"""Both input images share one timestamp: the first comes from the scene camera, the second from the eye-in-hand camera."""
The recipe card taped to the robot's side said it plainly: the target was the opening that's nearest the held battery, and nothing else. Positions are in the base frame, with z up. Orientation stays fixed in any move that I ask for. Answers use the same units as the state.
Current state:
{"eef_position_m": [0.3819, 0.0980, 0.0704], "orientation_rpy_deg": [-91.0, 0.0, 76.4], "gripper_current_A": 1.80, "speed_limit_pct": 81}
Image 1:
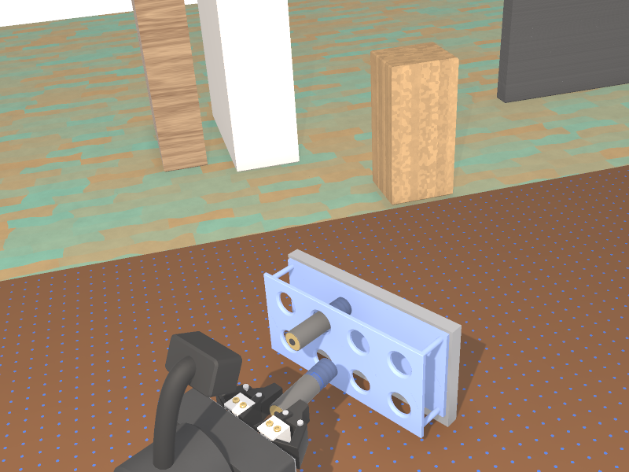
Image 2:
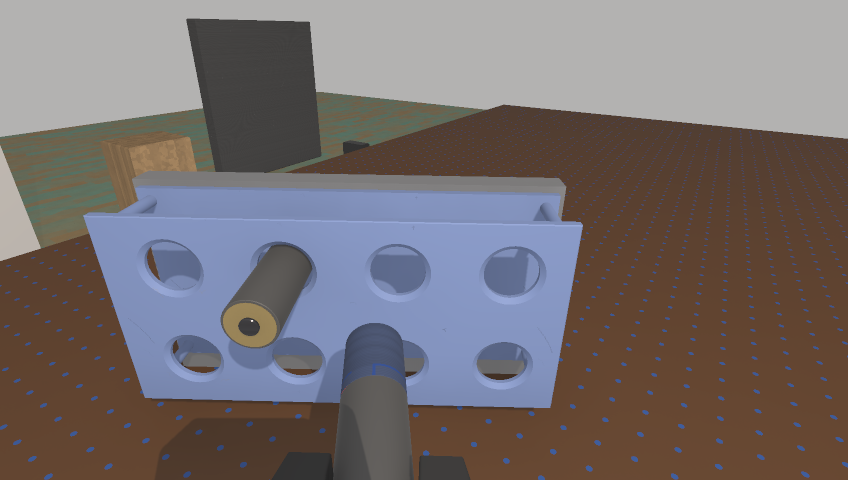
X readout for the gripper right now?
0.3819

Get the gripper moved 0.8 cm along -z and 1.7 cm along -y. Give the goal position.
[0.3819, 0.0810, 0.0624]
